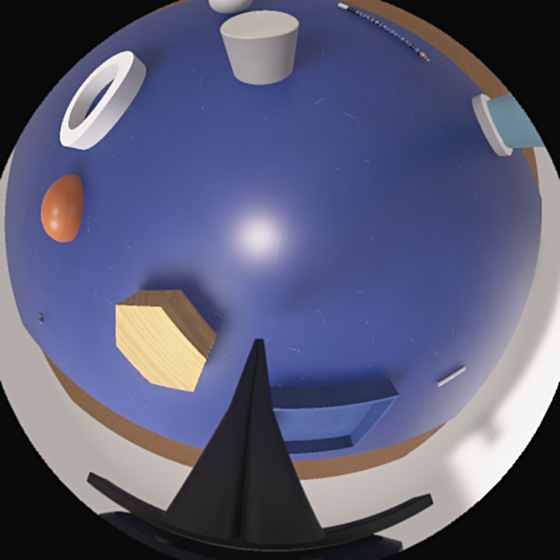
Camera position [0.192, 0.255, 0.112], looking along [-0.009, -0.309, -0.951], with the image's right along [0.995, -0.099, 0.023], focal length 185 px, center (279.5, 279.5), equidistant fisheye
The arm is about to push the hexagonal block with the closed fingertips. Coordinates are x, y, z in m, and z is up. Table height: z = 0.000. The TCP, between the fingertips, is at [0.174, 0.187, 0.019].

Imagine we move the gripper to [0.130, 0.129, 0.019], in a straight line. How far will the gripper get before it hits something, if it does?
All the way

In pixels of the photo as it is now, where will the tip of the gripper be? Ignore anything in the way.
[219, 395]

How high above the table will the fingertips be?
0.019 m

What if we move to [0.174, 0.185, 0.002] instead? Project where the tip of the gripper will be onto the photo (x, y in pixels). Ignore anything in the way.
[261, 328]

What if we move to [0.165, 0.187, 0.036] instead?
[241, 359]
